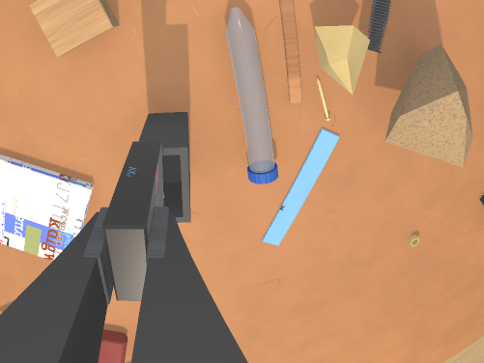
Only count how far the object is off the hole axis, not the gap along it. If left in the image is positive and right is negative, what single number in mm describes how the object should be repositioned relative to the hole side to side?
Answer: -9 mm

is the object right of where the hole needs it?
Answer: no

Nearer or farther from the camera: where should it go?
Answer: farther

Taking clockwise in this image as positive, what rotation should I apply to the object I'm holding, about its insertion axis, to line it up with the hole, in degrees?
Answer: -2.1°

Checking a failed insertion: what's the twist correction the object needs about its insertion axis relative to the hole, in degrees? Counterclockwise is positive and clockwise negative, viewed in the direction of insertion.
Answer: 2.1°

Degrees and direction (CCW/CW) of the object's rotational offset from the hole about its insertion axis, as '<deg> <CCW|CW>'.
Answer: 2.1 CW
